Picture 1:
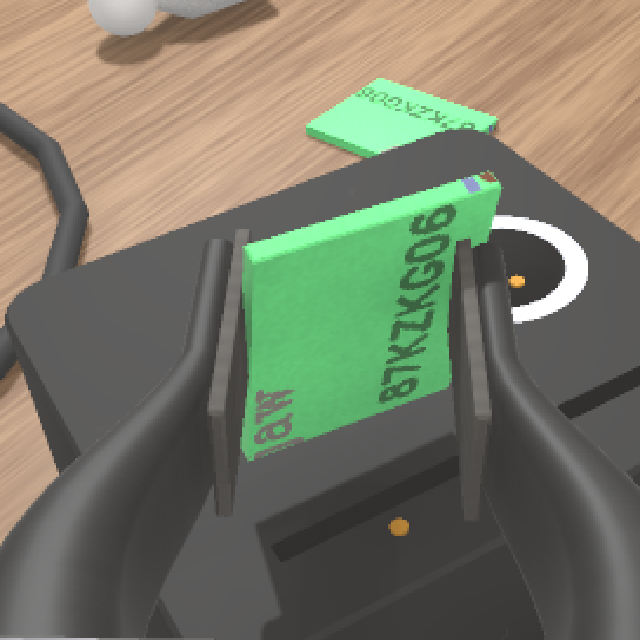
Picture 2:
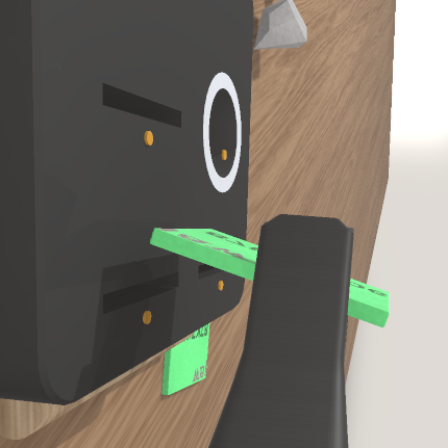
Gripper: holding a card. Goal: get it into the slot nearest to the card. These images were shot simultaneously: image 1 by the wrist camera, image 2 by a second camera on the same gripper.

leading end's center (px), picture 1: [347, 416]
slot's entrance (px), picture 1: [379, 503]
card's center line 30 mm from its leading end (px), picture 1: [375, 229]
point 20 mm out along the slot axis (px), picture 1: [365, 360]
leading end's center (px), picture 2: [183, 234]
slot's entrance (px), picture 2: [146, 290]
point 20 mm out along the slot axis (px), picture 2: [277, 300]
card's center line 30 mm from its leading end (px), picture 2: [374, 303]
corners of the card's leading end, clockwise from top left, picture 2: [153, 227], [209, 228], [205, 239], [148, 243]
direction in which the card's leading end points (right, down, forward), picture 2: [-0.94, -0.34, 0.06]
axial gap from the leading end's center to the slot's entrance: 5 mm
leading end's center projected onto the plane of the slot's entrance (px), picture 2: [150, 232]
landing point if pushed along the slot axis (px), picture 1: [351, 449]
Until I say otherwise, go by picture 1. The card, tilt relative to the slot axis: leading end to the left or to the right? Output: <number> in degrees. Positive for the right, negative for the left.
-8
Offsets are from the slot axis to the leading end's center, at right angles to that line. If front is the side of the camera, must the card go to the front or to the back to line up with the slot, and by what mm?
To the front, 8 mm.
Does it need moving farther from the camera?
No.
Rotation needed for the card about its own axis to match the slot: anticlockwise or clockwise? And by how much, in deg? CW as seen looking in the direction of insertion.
anticlockwise, 3 deg
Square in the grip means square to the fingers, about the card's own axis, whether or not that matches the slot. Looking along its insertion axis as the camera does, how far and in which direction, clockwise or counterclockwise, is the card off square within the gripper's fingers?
It's 27° counterclockwise off square in the fingers.
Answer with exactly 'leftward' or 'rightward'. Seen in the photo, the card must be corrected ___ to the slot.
rightward
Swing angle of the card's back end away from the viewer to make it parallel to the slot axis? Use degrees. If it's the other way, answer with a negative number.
14
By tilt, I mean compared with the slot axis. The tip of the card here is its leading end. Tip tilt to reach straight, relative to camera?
14° toward the camera.
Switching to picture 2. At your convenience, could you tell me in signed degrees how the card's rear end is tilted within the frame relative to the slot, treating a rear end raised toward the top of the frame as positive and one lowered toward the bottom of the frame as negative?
-16°
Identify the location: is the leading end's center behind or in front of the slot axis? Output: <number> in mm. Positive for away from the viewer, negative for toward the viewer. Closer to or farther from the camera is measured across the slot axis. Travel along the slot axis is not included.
0
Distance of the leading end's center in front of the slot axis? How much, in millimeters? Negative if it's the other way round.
0
